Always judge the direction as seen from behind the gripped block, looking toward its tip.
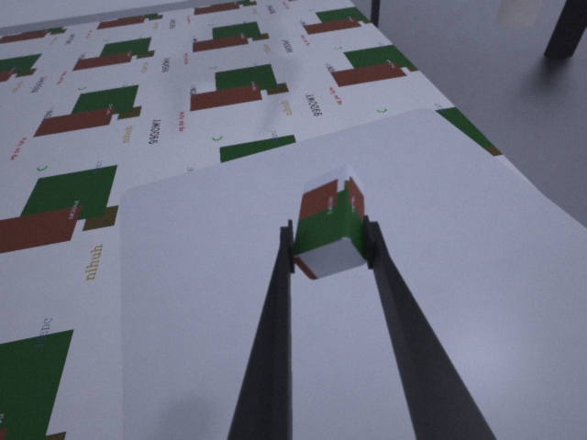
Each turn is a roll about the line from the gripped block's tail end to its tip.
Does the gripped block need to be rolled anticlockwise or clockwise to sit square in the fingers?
Clockwise

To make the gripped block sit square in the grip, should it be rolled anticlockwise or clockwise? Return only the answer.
Clockwise
